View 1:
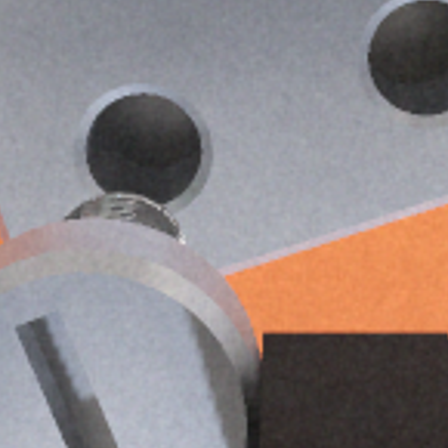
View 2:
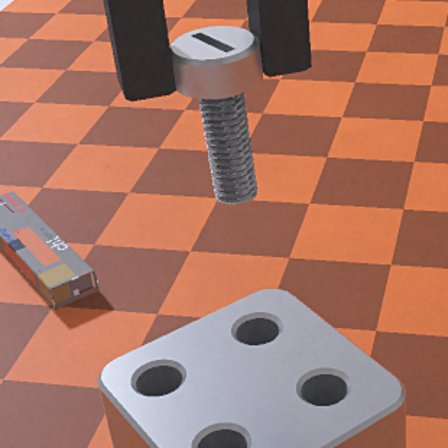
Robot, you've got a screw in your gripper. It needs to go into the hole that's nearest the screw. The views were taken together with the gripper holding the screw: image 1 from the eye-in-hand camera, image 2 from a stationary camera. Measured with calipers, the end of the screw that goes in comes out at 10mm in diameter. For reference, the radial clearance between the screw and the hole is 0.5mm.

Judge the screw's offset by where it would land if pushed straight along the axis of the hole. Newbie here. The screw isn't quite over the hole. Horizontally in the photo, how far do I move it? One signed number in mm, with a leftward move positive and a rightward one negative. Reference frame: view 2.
-1.1 mm
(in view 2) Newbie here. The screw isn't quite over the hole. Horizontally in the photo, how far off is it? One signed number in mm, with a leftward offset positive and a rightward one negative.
+1.1 mm
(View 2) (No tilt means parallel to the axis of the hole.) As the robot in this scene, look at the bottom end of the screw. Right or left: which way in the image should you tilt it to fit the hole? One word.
left
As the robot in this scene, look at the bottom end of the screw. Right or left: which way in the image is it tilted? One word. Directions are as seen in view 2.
right
